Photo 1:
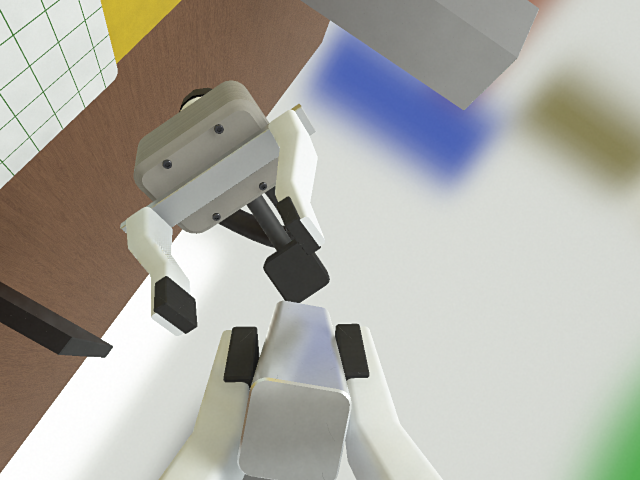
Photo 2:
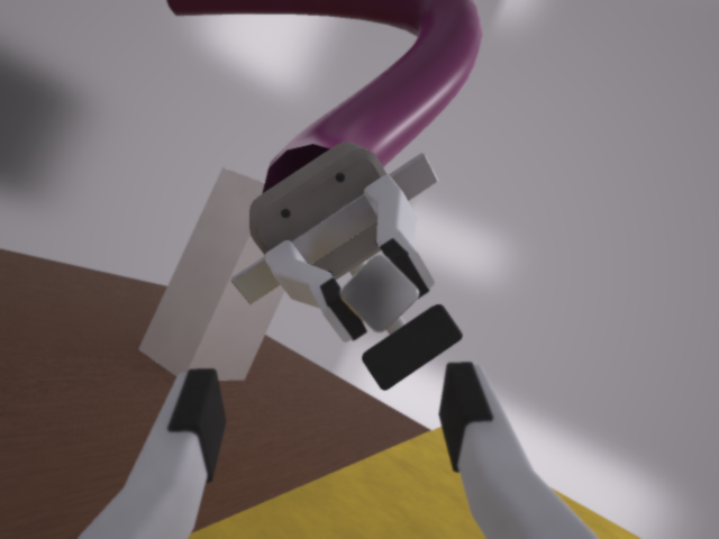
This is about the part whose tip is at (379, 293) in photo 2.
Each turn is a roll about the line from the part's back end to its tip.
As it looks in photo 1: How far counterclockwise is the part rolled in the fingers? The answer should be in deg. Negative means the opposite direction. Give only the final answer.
-11.2
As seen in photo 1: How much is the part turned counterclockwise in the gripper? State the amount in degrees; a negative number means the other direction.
-11.2
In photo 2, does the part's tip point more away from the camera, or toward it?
toward
